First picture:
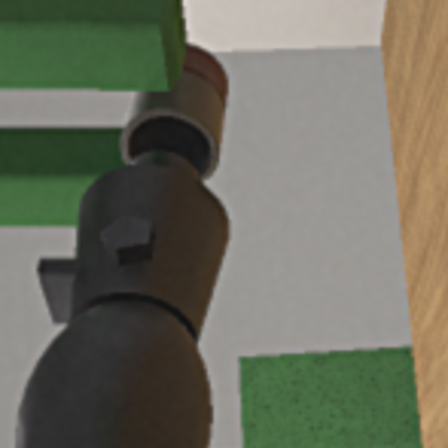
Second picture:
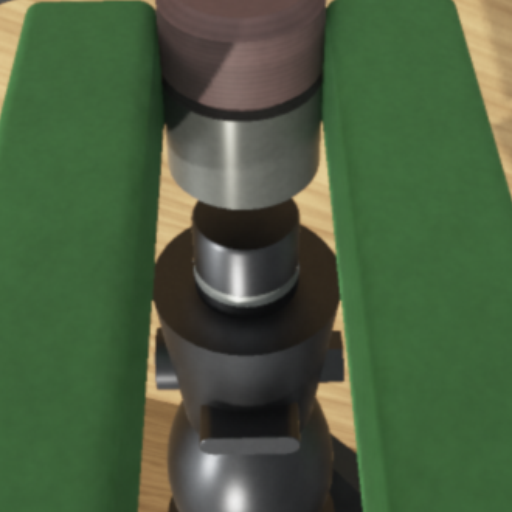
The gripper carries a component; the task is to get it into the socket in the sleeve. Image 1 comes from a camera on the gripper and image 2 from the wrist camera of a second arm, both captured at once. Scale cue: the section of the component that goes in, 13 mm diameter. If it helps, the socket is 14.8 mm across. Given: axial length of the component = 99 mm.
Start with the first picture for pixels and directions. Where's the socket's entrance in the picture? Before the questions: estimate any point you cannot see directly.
[170, 151]

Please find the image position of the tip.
[163, 181]

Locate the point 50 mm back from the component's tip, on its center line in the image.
[118, 416]

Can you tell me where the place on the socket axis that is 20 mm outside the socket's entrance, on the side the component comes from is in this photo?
[155, 226]

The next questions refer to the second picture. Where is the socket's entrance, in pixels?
[243, 159]

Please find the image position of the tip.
[245, 212]

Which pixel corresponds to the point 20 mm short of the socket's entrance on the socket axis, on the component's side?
[246, 278]

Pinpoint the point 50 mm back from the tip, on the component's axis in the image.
[250, 456]

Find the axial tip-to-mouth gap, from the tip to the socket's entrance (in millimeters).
8.4 mm

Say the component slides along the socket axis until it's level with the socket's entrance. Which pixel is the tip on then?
[244, 159]

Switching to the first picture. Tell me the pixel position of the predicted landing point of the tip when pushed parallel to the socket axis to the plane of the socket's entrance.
[169, 151]

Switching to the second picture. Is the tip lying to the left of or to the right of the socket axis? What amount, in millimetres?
Right, 0.1 mm

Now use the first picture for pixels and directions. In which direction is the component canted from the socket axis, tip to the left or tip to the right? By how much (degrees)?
0 deg

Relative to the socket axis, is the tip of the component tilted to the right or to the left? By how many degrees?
0 deg
